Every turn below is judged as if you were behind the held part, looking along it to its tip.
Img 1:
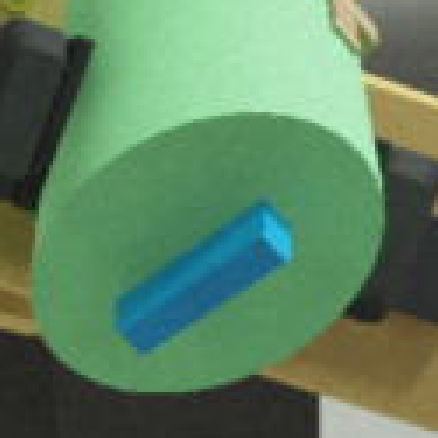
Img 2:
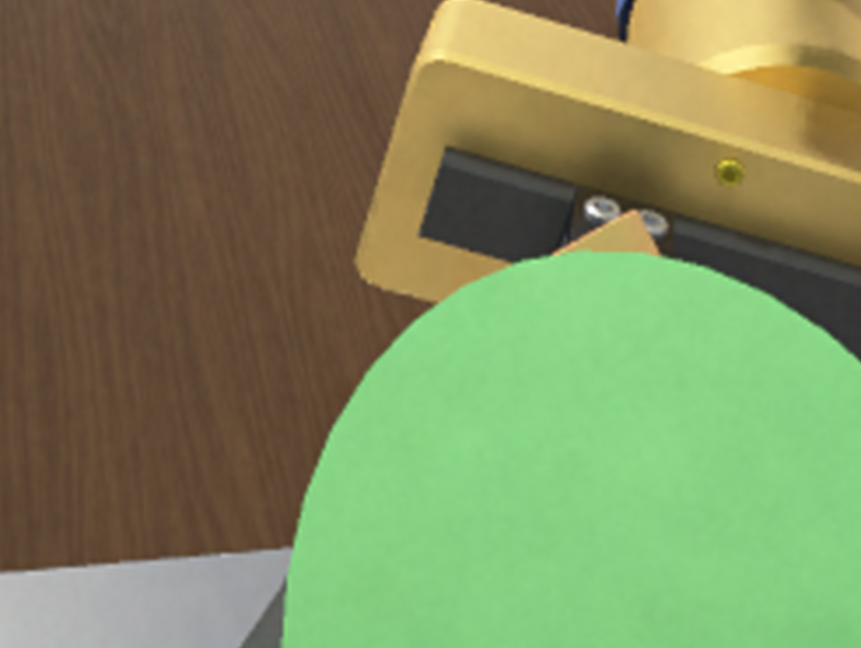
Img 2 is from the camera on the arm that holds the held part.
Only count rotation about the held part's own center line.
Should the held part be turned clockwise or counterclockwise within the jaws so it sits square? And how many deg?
28° clockwise
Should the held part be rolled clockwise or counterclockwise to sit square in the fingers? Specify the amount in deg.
28° clockwise
